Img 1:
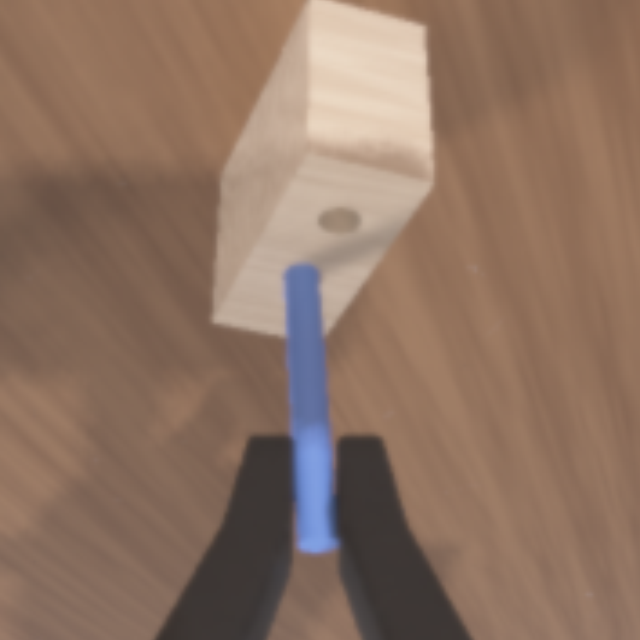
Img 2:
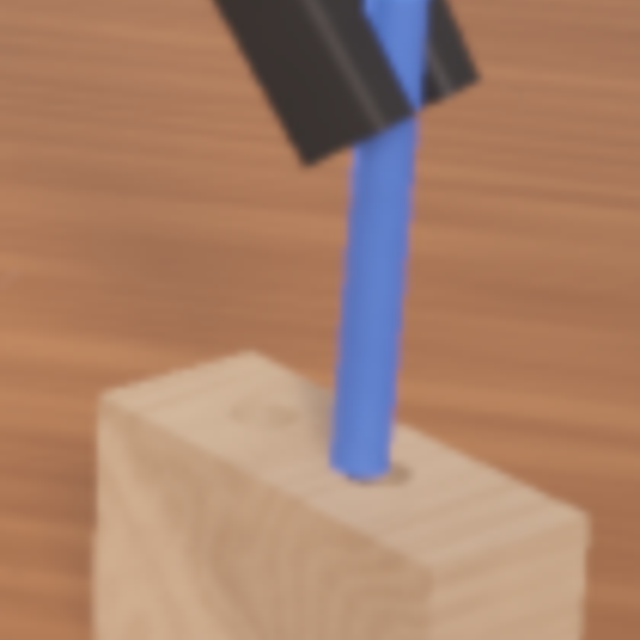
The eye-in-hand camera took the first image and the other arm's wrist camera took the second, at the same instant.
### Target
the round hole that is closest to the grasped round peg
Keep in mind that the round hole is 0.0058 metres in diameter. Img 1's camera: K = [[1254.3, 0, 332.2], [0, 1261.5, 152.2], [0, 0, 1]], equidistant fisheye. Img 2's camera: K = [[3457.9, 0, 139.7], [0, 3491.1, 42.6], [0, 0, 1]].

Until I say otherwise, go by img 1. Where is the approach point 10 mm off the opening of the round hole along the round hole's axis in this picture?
(302, 339)
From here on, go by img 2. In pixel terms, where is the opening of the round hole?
(377, 472)
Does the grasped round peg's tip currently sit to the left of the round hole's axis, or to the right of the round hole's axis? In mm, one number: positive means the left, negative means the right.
1.5
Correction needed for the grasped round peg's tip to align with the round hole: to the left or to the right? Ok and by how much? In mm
right, 1.5 mm
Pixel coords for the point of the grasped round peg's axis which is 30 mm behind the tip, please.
(387, 111)
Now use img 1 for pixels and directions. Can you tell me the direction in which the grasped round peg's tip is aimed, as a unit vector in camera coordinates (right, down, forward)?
[-0.06, -0.77, 0.63]
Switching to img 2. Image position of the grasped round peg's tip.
(359, 465)
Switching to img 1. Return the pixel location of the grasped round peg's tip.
(301, 273)
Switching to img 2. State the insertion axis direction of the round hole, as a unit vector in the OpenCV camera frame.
[-0.03, 0.96, 0.29]
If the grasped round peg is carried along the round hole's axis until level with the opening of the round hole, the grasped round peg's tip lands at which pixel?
(359, 469)
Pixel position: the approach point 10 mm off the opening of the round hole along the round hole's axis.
(382, 358)
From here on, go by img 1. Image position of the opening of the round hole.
(303, 278)
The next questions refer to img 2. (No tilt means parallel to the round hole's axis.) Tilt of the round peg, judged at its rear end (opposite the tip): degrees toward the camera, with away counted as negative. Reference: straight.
-3.3°
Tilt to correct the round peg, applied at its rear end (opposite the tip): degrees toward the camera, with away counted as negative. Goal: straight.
3.3°
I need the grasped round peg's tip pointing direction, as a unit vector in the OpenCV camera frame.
[-0.06, 0.97, 0.24]
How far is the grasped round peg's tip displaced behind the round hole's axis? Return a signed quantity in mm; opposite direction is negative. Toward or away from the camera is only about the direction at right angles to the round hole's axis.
0.5
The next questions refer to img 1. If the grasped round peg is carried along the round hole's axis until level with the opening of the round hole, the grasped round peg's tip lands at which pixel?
(301, 271)
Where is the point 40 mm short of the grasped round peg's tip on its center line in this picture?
(318, 544)
